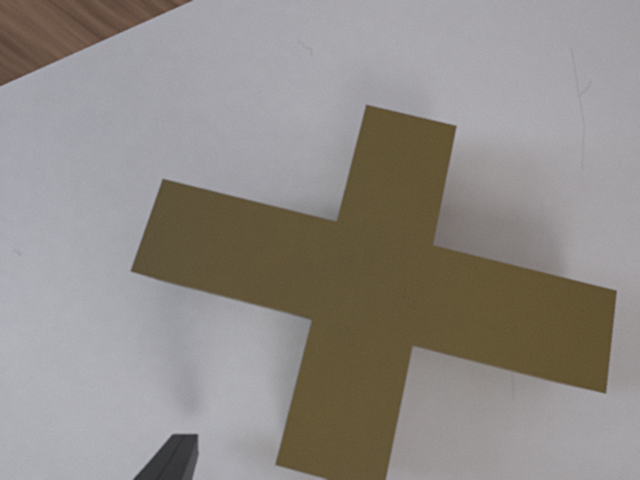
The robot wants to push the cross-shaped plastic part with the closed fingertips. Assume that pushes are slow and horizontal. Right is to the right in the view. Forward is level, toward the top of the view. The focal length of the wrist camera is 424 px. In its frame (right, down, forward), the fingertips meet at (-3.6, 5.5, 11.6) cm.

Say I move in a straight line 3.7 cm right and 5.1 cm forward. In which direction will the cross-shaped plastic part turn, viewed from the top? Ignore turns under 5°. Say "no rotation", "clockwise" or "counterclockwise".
clockwise

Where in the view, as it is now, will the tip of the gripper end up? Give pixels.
(321, 257)
